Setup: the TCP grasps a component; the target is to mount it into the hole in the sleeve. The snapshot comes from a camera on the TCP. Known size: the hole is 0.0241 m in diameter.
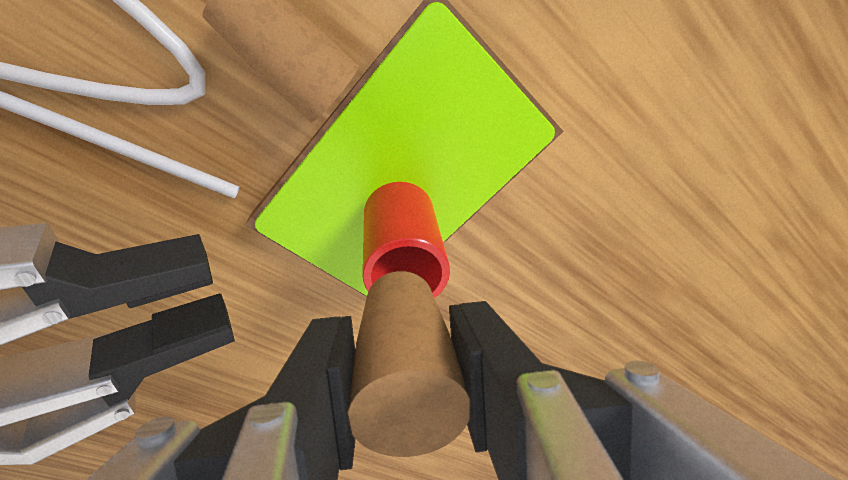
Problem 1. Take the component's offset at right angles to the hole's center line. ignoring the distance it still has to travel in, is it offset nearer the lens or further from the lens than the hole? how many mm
nearer the lens, 5.3 mm
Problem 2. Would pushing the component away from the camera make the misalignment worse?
No
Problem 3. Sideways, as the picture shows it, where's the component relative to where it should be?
Too far left
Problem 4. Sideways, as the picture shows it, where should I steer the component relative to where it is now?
Further right
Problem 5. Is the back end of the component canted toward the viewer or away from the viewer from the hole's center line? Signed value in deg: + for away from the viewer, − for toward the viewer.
-6
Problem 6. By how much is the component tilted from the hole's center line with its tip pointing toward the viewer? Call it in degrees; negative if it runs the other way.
-6
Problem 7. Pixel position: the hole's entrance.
(406, 275)
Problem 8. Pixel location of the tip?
(399, 299)
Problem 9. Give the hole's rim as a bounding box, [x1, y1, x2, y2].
[370, 246, 441, 302]
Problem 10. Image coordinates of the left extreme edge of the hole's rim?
(371, 280)
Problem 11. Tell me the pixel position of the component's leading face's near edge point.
(396, 271)
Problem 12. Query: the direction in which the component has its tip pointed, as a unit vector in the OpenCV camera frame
[-0.10, -0.45, 0.89]
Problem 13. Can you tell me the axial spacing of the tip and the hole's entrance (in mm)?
17.3
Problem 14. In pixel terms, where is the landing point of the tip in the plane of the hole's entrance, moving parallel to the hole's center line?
(396, 264)
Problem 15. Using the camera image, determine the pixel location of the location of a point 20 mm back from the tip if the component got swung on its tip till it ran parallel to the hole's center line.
(404, 351)
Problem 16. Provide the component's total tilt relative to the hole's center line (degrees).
6
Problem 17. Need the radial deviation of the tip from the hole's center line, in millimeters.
6.1
